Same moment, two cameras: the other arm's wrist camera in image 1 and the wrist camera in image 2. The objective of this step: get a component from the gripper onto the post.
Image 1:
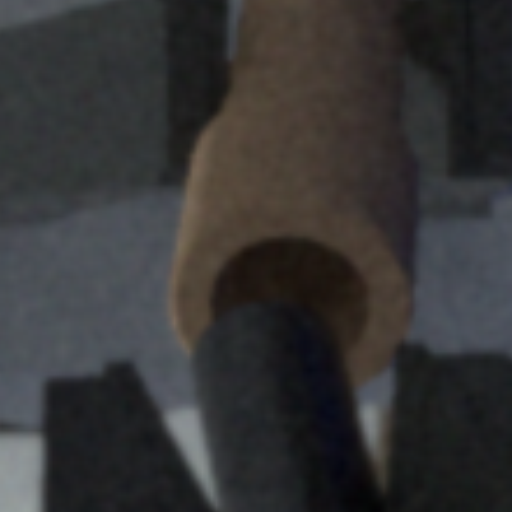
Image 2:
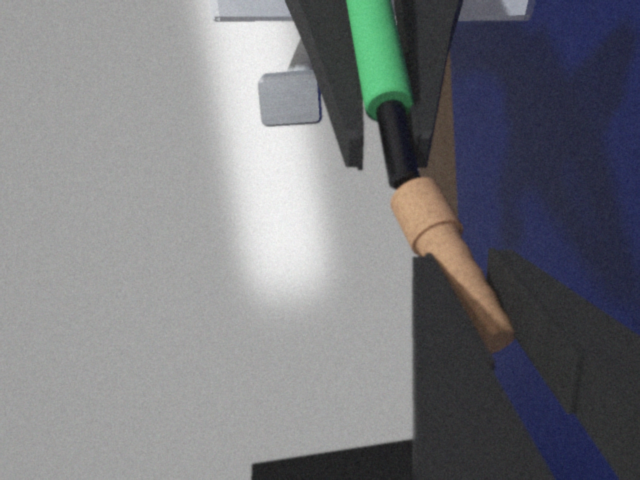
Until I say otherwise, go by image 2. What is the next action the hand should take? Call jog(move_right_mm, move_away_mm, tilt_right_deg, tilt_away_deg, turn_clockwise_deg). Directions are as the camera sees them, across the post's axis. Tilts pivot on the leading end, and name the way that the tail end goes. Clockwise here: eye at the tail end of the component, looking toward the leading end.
jog(-1.7, -0.9, -13, 3, 0)
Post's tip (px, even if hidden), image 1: (263,349)
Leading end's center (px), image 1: (289,304)
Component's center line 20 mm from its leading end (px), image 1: (309,137)
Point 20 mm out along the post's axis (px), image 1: (214,144)
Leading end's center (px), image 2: (414,195)
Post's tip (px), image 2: (405,184)
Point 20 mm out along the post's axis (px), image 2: (418,252)
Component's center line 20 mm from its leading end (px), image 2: (447,257)
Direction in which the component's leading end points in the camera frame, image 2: [-0.29, -0.76, 0.59]
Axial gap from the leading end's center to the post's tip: 3.3 mm
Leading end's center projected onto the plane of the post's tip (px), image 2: (412,184)
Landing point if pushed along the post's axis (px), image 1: (299,341)
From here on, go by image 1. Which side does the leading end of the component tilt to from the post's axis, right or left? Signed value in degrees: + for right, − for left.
-10
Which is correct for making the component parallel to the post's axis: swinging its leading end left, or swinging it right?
Right
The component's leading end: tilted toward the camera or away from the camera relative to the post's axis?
Toward
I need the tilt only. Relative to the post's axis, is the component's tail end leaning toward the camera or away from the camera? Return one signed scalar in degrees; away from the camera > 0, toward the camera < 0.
9
